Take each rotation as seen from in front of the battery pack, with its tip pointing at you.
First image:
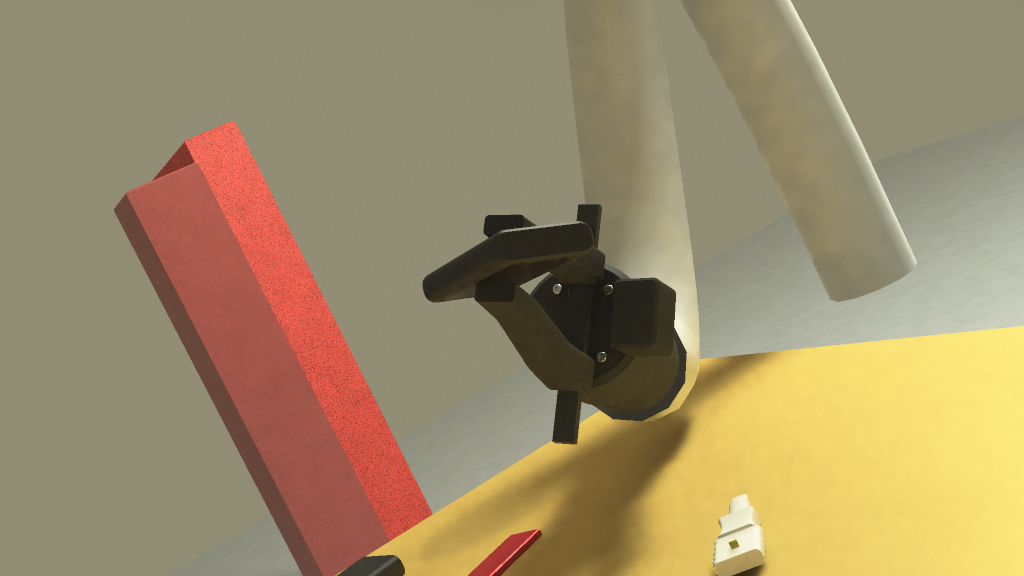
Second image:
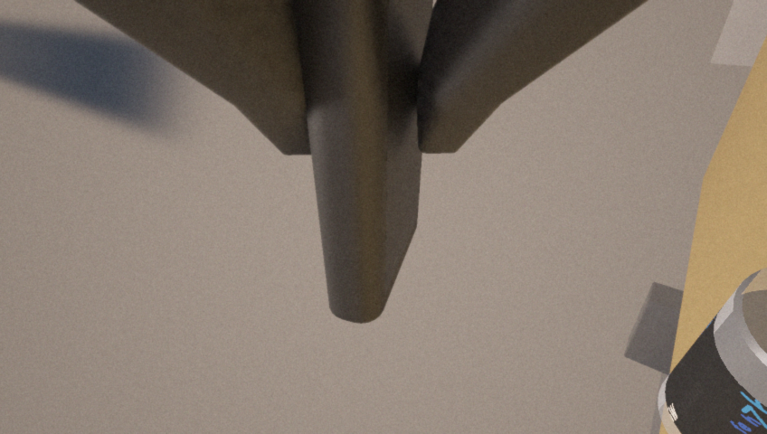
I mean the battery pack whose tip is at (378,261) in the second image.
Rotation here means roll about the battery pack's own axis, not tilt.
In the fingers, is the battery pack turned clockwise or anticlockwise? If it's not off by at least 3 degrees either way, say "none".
Anticlockwise
